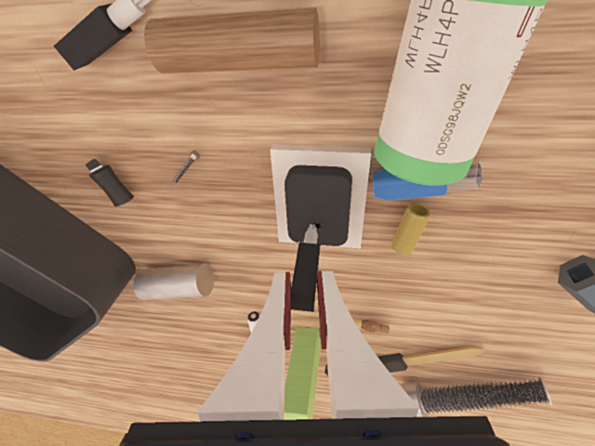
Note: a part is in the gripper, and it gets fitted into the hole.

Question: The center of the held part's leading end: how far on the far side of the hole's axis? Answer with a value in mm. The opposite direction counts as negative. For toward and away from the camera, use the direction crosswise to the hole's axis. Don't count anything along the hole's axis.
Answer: +1
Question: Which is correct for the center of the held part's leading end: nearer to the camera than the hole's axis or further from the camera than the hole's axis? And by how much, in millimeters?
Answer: 1 mm further
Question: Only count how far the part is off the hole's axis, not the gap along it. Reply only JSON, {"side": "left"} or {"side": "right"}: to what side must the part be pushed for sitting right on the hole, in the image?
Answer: {"side": "right"}
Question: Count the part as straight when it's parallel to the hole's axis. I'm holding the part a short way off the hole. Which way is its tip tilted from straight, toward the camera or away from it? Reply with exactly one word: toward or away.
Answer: away
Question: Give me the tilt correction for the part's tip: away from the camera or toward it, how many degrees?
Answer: Toward the camera, 2.0°
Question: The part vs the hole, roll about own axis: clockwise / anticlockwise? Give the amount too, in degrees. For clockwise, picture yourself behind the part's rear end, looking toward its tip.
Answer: Hard to tell from this view: probably between 29.0° clockwise and 7.0° anticlockwise. A closer look or another angle would help.
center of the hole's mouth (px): (317, 226)
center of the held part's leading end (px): (312, 226)
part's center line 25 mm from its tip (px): (308, 258)
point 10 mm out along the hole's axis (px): (315, 238)
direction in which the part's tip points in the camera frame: [0.12, -0.60, 0.79]
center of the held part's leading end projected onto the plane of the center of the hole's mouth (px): (312, 226)
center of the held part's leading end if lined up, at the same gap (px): (317, 226)
